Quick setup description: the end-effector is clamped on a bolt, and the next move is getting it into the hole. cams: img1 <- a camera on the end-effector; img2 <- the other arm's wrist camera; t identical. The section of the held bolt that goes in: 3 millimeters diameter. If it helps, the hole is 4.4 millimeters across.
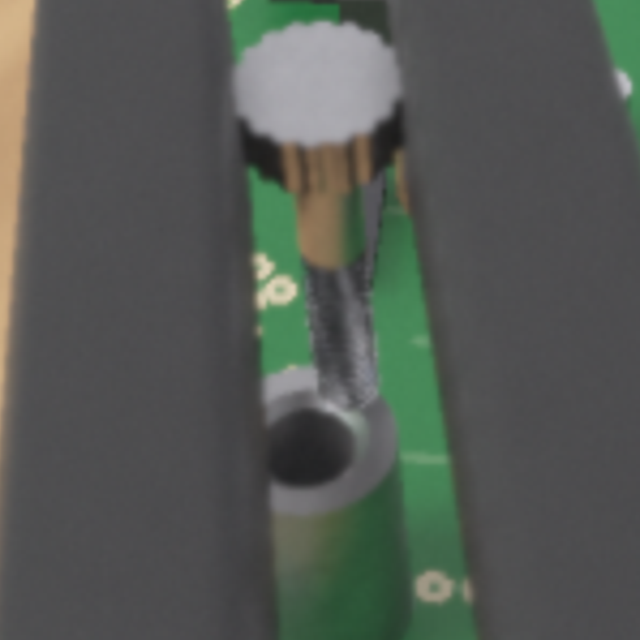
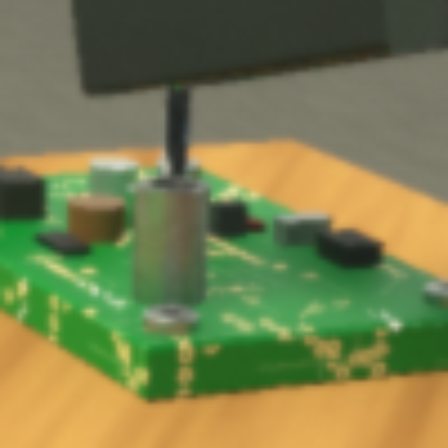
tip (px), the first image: (347, 387)
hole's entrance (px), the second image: (174, 184)
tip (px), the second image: (174, 176)
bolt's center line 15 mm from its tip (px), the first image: (324, 161)
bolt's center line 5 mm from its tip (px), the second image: (176, 130)
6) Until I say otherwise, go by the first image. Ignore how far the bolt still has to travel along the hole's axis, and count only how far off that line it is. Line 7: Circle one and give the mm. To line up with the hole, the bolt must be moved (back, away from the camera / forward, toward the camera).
Forward, toward the camera, 3 mm
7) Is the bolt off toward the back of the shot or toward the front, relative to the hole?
Toward the back
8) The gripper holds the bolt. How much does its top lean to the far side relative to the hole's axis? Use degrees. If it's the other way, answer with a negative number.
0
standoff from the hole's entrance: 0.0 cm
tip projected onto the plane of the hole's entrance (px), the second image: (174, 177)
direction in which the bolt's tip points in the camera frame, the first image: [0.09, 0.76, 0.65]
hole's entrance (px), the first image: (307, 439)
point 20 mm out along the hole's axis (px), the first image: (267, 130)
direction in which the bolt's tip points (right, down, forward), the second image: [-0.05, 0.92, 0.38]
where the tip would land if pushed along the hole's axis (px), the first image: (347, 389)
